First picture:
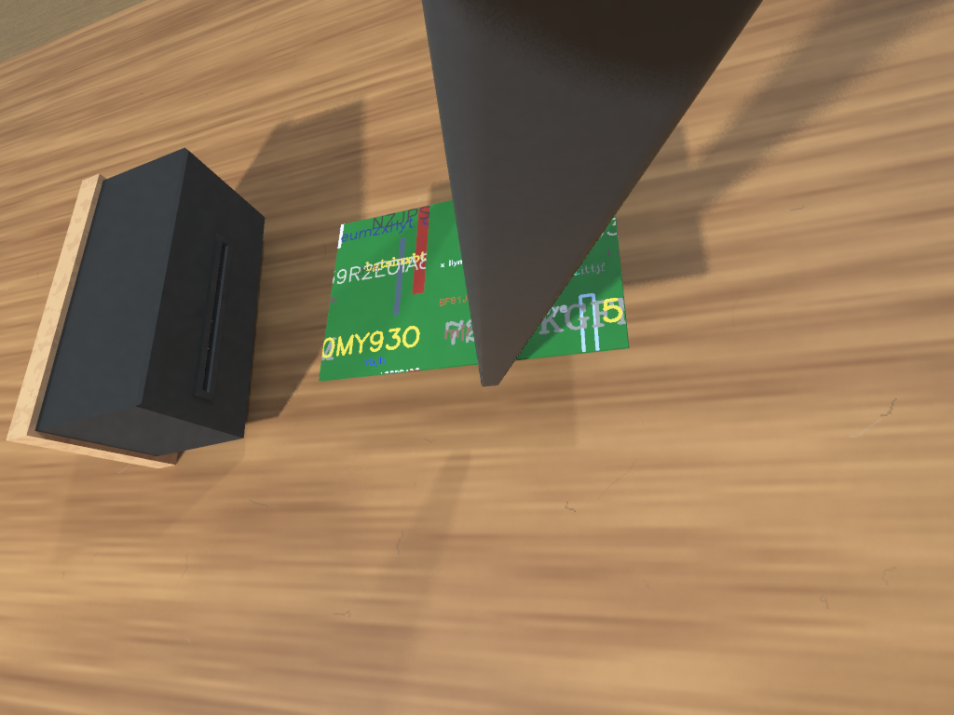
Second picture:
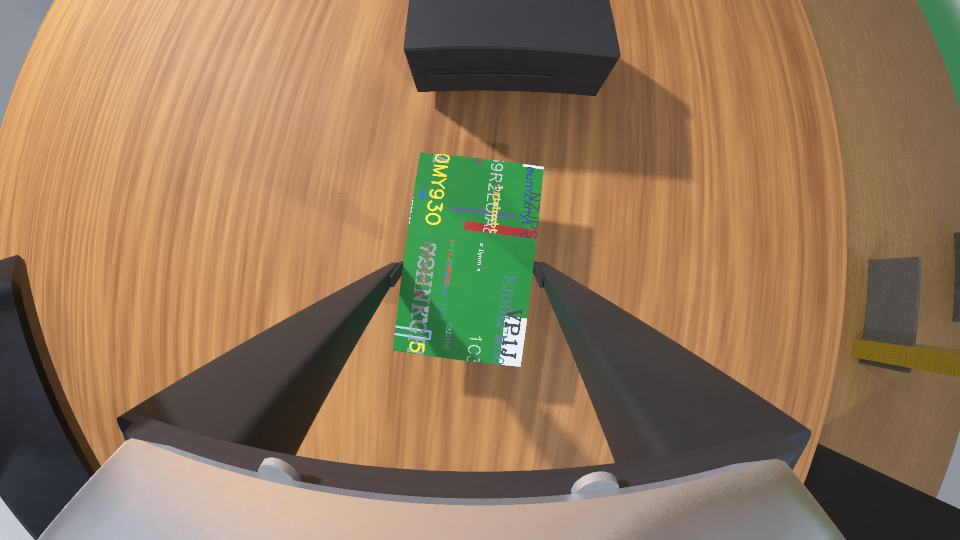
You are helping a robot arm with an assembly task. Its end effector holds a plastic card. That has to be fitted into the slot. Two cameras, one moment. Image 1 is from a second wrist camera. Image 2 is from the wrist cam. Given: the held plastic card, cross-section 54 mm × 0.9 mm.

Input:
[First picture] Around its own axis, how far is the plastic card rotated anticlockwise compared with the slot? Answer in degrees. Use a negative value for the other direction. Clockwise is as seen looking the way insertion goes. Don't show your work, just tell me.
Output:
0

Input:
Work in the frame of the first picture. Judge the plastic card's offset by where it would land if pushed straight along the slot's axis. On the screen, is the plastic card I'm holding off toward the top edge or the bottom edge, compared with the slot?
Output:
bottom

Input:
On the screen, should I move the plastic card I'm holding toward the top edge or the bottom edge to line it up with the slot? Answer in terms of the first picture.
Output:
top

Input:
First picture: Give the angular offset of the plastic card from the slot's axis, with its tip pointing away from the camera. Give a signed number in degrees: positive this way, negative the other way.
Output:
5
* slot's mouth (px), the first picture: (216, 312)
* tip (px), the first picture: (330, 298)
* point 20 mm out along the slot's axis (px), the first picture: (267, 297)
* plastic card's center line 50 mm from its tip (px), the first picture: (484, 272)
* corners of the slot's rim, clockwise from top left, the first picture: (223, 245), (226, 247), (208, 388), (204, 387)
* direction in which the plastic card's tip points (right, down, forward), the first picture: [-0.94, 0.11, 0.32]
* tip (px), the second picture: (481, 158)
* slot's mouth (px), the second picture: (492, 73)
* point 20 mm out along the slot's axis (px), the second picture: (492, 111)
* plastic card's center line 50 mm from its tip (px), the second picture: (466, 273)
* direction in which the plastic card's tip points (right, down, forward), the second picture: [0.12, -0.99, 0.04]
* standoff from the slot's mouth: 42 mm
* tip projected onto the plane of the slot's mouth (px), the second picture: (481, 76)
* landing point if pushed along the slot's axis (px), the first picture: (220, 329)
